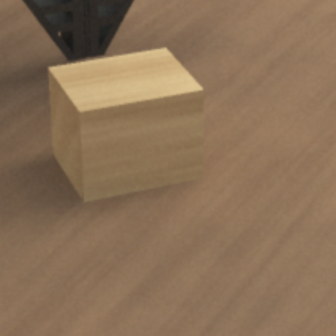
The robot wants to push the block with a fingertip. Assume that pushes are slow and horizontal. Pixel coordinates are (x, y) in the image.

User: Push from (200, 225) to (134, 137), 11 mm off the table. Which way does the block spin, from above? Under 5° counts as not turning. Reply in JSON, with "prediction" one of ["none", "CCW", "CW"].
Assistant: {"prediction": "none"}
